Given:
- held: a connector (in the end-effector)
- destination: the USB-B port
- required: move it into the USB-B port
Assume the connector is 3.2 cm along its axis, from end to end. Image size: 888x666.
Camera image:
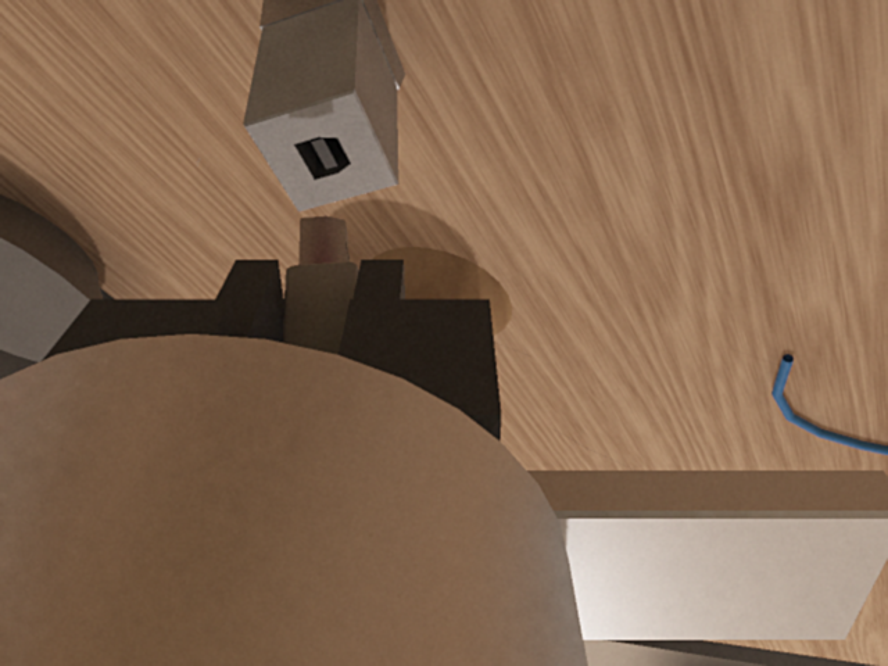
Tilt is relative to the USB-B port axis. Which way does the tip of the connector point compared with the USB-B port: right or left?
Left

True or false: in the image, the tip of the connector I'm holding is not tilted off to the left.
False

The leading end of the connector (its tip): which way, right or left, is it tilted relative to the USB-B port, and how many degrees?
Left, 3°

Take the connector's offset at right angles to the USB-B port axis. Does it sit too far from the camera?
Yes.

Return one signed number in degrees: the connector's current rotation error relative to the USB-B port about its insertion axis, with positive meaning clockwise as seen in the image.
17

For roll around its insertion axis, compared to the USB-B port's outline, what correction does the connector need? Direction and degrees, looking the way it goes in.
Counterclockwise 17°

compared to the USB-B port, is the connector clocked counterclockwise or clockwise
clockwise

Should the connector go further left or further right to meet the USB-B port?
left

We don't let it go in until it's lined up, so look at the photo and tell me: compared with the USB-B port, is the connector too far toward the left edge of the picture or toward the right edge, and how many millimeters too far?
Toward the right edge, 1.2 mm

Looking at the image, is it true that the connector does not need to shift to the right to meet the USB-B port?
Yes
